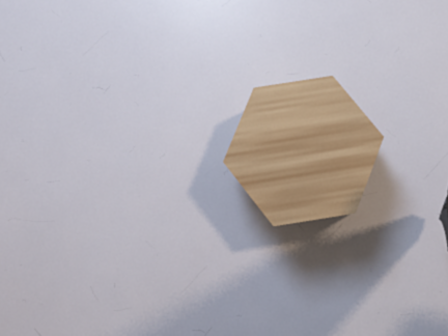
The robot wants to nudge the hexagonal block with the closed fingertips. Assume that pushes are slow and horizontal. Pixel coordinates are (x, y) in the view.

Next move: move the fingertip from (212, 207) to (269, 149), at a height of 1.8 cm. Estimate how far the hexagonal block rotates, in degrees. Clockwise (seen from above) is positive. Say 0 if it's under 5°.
19
